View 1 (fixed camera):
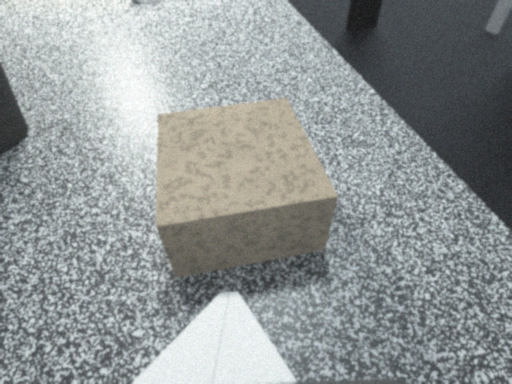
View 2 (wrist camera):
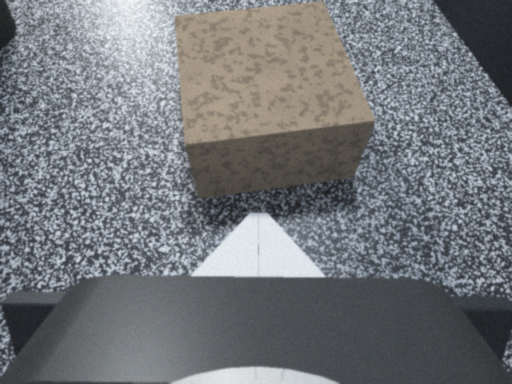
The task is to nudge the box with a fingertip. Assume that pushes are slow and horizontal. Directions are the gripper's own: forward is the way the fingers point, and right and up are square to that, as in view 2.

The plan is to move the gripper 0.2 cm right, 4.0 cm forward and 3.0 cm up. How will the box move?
It slides along with almost no turn.

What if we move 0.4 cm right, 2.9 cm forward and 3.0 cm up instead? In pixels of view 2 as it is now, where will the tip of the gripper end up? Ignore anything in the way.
(267, 140)

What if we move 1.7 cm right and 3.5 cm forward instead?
(291, 194)

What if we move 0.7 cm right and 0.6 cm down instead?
(274, 235)
